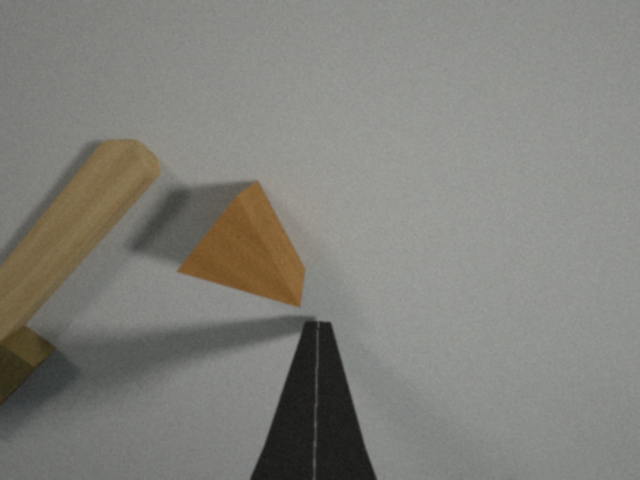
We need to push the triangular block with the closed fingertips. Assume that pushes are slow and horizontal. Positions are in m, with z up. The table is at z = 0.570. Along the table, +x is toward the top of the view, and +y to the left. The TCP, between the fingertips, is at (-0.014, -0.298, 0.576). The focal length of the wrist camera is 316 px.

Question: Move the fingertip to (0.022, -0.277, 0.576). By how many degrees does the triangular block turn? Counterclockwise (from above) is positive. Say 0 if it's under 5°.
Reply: 17

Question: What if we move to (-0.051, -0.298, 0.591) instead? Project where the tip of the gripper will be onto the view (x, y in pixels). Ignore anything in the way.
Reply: (317, 419)

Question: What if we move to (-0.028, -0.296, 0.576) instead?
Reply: (313, 352)

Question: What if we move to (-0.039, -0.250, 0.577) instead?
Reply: (216, 373)

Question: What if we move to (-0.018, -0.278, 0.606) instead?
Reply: (263, 385)
